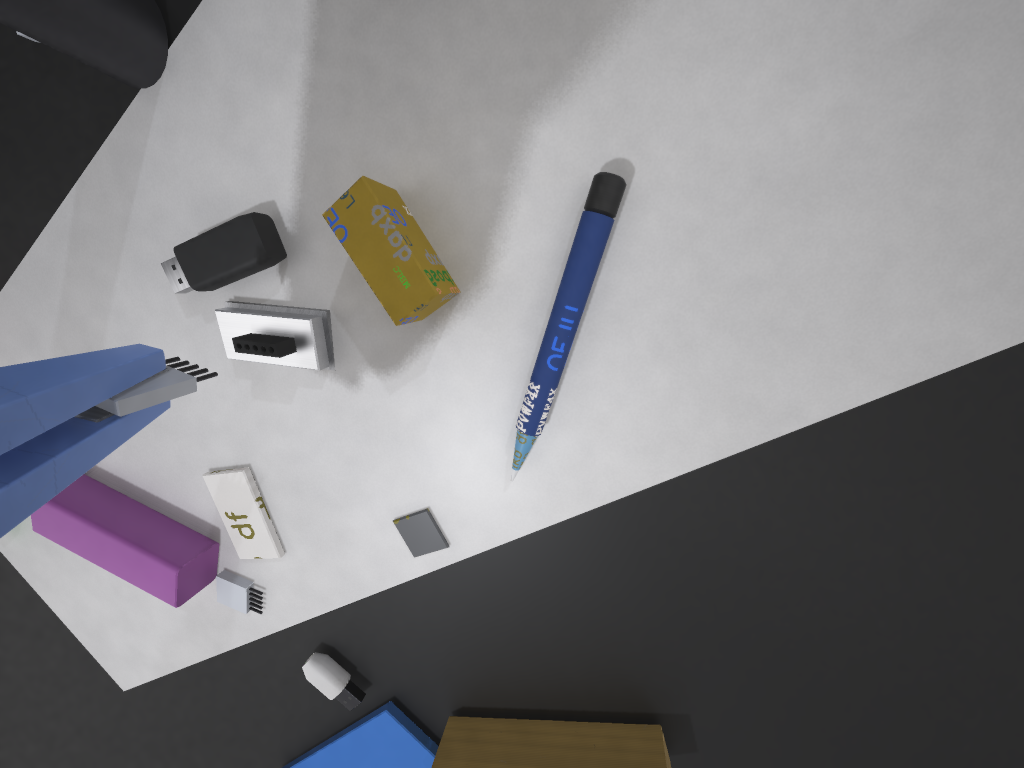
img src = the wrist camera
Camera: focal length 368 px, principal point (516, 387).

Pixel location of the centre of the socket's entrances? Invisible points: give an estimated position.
(254, 348)
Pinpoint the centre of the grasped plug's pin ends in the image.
(197, 366)
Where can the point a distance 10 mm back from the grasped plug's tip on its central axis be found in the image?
(161, 376)
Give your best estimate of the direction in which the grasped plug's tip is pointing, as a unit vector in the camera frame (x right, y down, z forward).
[0.23, -0.33, 0.92]
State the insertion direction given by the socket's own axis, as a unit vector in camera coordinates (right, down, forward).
[0.22, -0.36, 0.91]
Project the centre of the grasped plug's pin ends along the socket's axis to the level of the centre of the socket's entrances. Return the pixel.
(256, 348)
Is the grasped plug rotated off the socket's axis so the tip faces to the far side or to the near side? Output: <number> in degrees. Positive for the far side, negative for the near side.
0
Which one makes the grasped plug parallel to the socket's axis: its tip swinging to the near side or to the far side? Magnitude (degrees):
0 deg
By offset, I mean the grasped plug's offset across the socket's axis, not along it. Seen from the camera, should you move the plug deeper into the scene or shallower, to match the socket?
Deeper
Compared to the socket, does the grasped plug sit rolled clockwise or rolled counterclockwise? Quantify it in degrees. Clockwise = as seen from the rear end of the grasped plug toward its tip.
14 deg clockwise
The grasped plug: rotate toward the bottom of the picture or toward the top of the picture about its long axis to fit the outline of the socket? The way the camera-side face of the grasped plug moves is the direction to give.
Up
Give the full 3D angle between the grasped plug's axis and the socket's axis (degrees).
2
